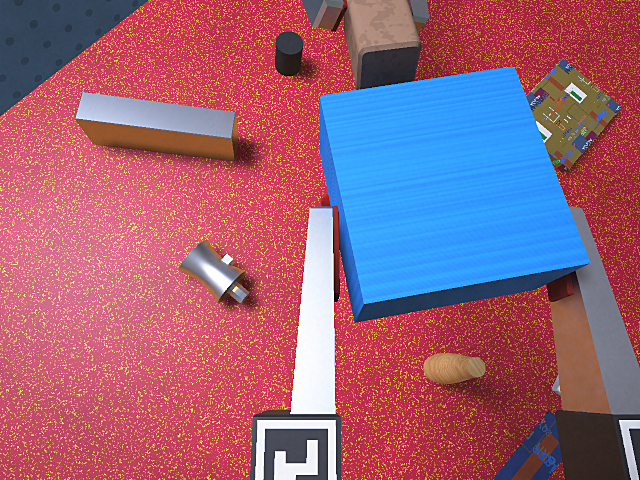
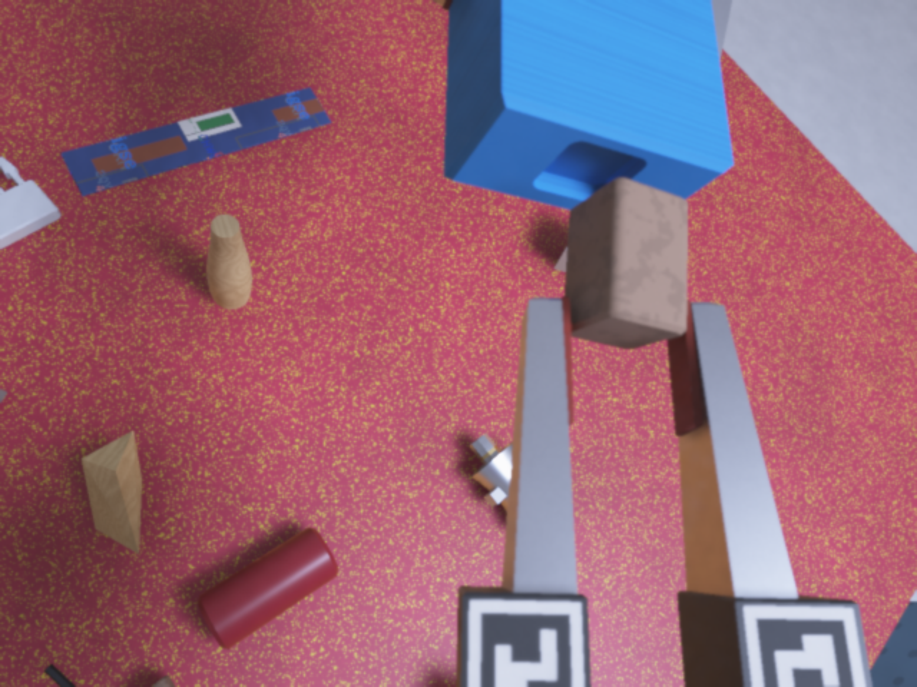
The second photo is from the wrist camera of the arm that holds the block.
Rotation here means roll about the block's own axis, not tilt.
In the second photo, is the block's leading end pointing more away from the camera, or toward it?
away
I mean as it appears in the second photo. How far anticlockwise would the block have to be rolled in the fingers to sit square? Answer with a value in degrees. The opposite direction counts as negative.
22
